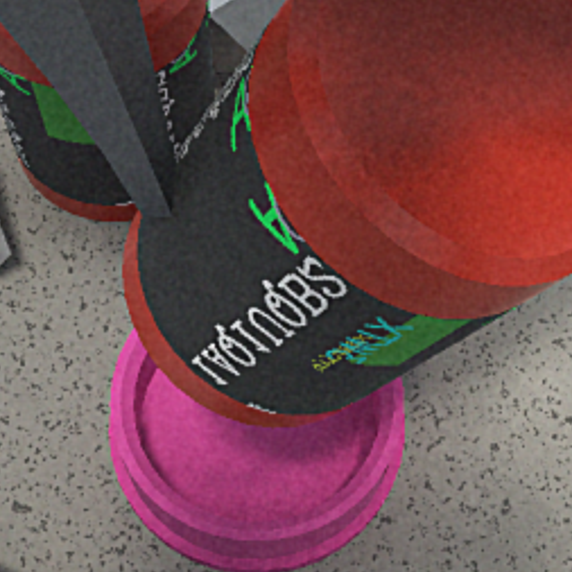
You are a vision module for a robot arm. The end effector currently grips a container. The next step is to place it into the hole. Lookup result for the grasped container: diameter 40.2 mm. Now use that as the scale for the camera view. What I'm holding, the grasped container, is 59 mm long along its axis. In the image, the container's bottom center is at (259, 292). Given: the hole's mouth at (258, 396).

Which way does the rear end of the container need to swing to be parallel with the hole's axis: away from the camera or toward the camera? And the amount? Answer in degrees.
Away, 3 degrees
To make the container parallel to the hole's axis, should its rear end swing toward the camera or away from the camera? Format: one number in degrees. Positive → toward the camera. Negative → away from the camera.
-3
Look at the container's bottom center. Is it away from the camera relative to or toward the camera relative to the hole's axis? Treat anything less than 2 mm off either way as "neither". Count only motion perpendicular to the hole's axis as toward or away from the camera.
neither
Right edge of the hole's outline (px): (382, 396)
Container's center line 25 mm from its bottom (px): (336, 222)
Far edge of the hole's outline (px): (259, 283)
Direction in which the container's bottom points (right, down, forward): [-0.46, 0.30, 0.84]
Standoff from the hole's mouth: 40.4 mm
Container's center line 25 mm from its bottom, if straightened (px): (260, 206)
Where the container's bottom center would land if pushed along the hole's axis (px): (259, 388)
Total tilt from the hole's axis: 22 degrees
